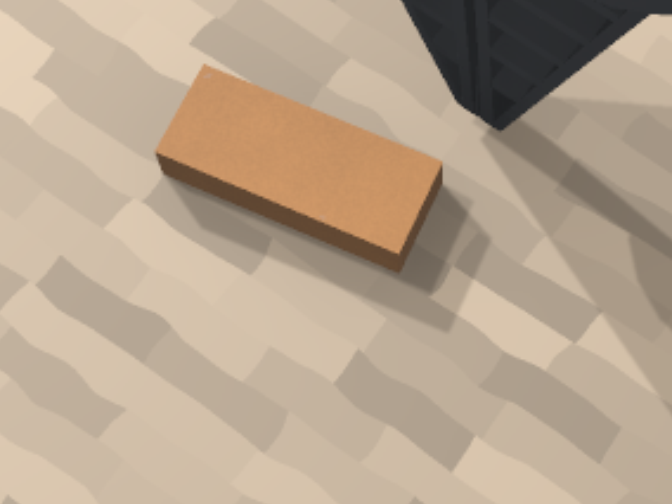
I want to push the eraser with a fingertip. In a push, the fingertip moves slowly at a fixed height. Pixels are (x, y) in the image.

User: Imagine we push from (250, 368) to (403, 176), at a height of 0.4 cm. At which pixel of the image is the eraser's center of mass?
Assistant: (300, 167)

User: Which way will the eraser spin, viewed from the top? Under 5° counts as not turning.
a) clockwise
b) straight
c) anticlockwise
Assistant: c
